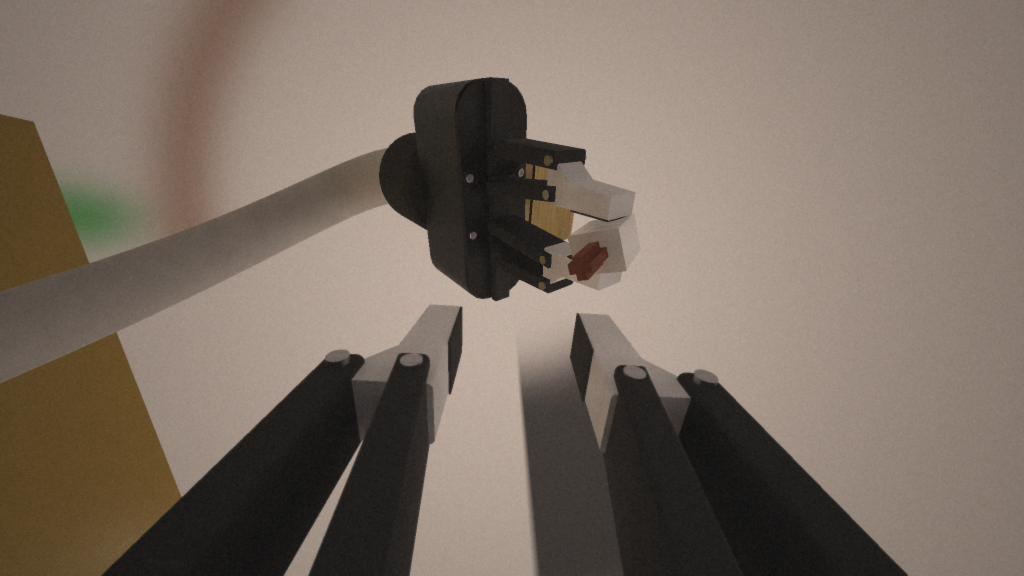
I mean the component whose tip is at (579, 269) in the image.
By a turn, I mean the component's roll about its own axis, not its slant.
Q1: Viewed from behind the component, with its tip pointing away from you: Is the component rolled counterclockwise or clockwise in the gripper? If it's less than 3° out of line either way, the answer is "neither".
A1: Clockwise
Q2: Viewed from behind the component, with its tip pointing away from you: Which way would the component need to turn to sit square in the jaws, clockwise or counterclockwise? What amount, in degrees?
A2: 19° counterclockwise
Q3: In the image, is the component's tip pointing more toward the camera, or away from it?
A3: Toward
